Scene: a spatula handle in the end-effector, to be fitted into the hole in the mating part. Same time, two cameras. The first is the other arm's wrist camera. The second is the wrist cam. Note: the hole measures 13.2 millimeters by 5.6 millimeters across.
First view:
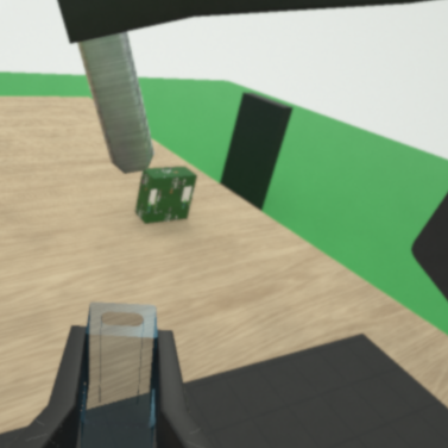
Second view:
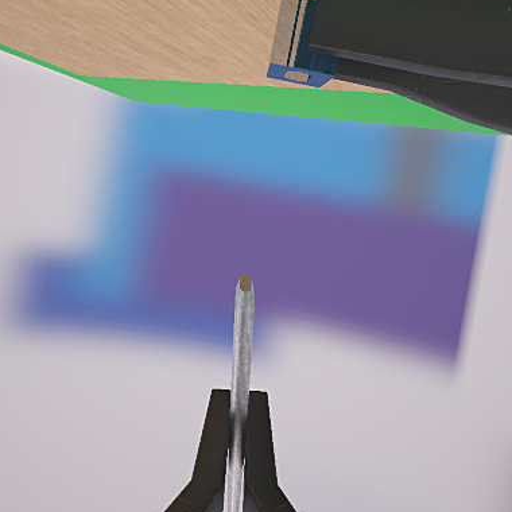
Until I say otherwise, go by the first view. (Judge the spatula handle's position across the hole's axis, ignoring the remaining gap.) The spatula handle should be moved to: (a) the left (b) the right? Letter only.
a
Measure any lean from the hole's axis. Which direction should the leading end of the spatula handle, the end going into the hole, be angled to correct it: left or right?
left
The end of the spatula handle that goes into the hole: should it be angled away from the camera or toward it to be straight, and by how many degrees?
Toward the camera, 8°
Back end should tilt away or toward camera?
away
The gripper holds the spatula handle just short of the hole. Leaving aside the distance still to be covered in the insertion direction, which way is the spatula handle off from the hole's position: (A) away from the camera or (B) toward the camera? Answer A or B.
A
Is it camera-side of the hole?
No.
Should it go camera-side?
Yes.
